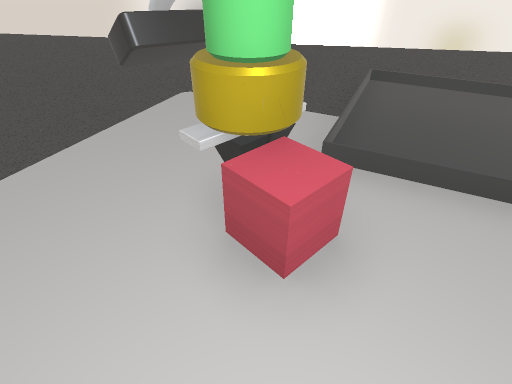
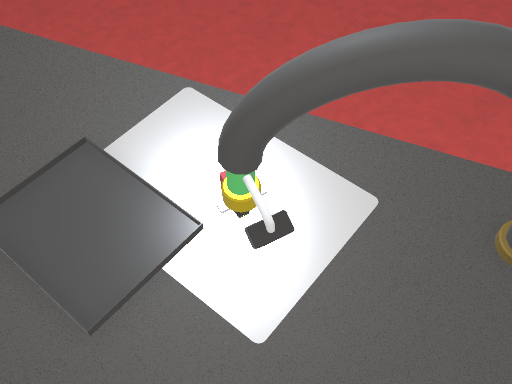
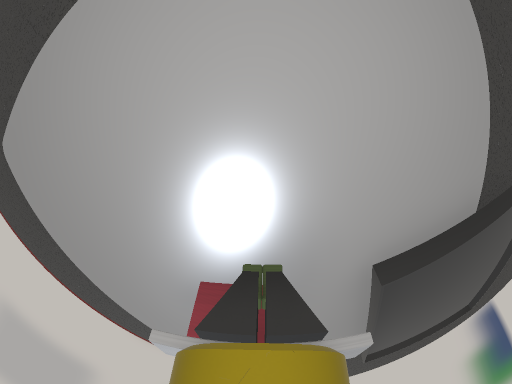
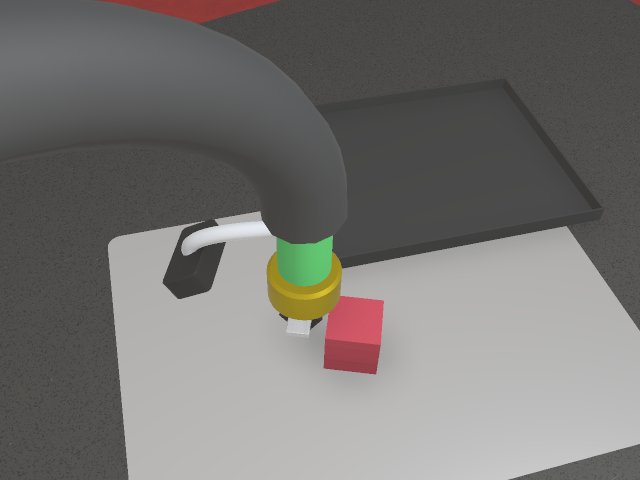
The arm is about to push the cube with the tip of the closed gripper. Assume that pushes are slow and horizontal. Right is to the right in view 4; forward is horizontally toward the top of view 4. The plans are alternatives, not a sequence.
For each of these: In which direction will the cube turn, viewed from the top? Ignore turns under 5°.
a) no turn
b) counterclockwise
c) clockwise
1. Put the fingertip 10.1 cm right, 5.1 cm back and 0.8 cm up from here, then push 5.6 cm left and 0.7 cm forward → c
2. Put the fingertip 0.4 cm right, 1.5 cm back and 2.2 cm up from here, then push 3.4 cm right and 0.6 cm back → a
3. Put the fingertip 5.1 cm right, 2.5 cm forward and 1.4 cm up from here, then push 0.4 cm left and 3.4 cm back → a
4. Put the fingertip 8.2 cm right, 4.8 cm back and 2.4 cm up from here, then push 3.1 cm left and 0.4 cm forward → c
